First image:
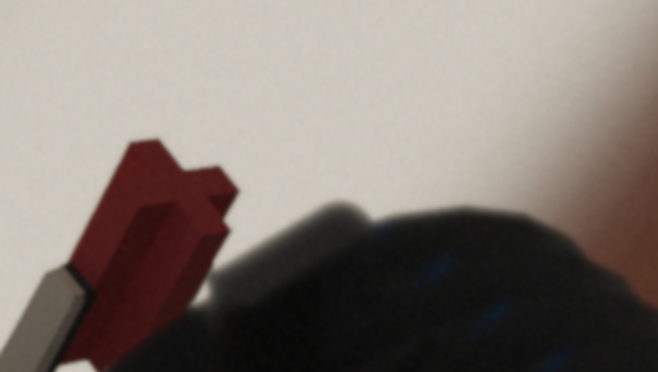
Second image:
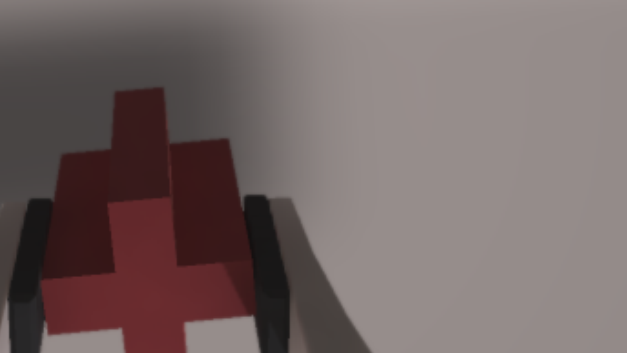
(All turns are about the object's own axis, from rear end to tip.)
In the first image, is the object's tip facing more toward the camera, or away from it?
Toward
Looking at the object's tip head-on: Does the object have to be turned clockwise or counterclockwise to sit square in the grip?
Counterclockwise
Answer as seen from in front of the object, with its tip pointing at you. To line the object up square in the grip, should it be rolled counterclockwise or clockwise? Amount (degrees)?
5° counterclockwise
